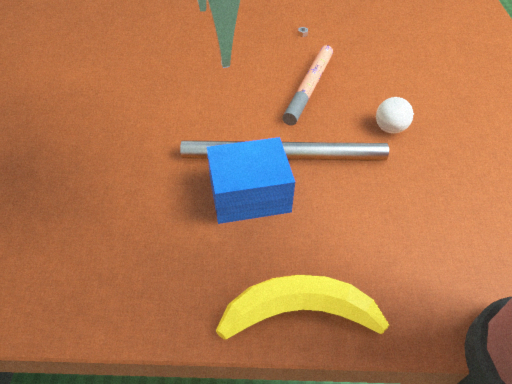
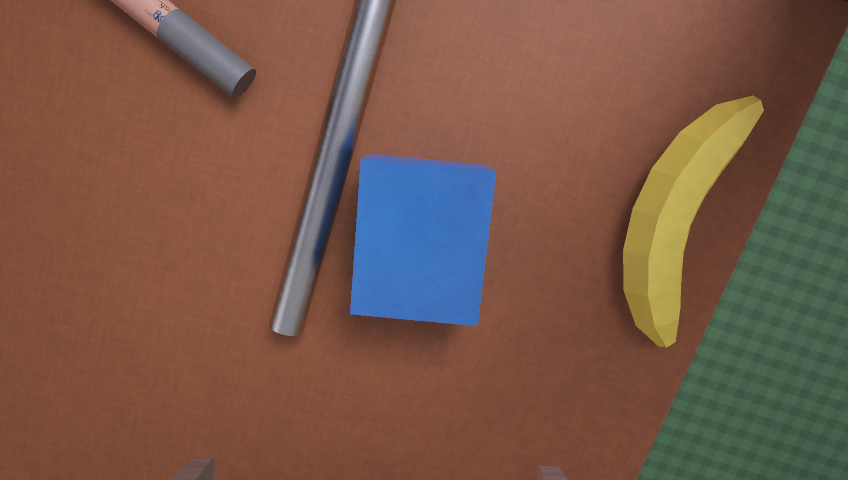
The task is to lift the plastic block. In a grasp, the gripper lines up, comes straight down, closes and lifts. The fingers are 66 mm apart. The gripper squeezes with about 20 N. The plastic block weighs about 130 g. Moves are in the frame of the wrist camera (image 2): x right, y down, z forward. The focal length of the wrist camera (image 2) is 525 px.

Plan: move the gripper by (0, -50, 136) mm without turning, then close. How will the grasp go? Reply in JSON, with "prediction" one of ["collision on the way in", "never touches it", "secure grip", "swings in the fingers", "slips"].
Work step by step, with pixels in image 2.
Open fingertips: (331, 230) and (474, 233)
Their height above the table: 14 mm
Way in: a finger hits the plastic block at (479, 241).
Answer: {"prediction": "collision on the way in"}

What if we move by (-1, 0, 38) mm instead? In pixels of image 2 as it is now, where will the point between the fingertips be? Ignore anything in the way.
(386, 408)
